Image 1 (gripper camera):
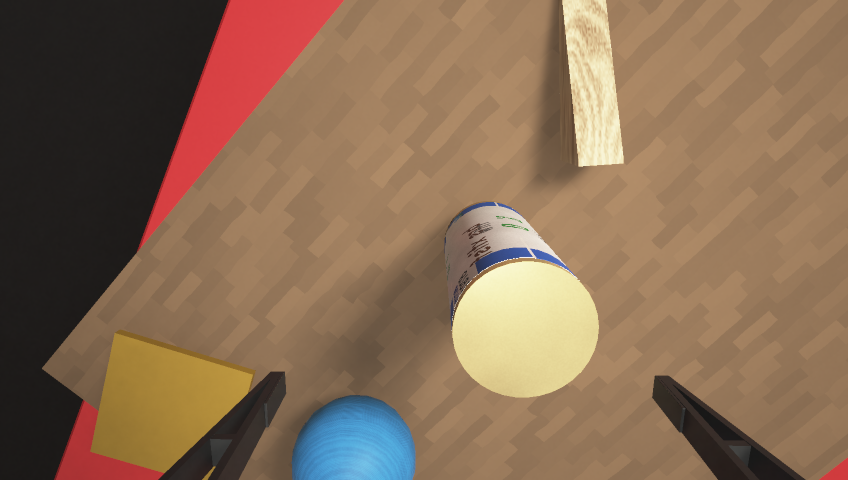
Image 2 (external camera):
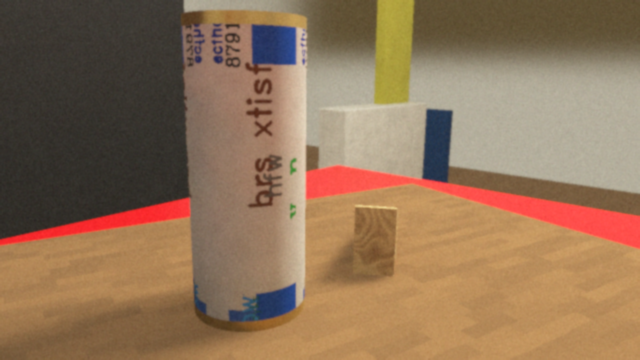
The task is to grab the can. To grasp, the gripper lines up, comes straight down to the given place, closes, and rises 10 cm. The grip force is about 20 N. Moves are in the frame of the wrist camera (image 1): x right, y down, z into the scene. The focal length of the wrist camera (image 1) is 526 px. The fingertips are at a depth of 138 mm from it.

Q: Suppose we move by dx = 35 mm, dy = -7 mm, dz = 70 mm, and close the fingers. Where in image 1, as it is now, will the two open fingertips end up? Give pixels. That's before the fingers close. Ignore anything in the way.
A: (421, 315) and (665, 317)

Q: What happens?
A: It's held firmly, and lifts cleanly.
